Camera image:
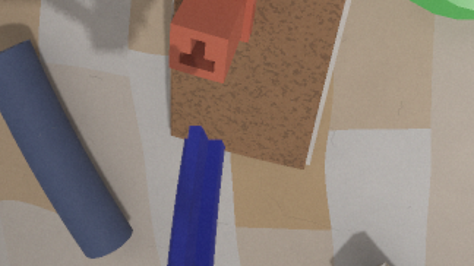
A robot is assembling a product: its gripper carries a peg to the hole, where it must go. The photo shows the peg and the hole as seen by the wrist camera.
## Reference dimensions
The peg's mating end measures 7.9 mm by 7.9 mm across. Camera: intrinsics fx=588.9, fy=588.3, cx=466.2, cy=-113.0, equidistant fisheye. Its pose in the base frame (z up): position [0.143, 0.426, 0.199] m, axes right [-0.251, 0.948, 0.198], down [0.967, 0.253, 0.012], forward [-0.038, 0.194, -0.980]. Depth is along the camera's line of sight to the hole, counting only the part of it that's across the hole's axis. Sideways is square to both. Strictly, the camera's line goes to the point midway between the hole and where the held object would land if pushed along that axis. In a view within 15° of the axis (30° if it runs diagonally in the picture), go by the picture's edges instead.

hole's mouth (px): (197,54)
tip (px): (201,136)
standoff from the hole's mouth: 28.4 mm
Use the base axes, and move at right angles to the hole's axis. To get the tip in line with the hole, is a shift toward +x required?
yes
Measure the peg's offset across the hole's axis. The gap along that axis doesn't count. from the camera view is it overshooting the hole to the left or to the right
to the right
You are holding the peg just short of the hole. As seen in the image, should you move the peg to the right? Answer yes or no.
No
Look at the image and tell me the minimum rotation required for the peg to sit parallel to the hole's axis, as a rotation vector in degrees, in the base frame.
[7, -12, -3]
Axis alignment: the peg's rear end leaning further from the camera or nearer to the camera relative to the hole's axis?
further
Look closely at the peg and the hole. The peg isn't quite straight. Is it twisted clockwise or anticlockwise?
anticlockwise
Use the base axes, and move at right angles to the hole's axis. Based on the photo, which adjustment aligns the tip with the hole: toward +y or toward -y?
-y
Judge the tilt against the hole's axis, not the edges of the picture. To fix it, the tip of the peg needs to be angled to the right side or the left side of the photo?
It needs to be angled to the right side.
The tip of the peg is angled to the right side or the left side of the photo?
It is angled to the left side.
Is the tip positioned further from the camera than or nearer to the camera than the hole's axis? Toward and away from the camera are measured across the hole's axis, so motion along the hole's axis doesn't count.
nearer
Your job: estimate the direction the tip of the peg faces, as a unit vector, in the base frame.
[-0.57, -0.12, -0.81]
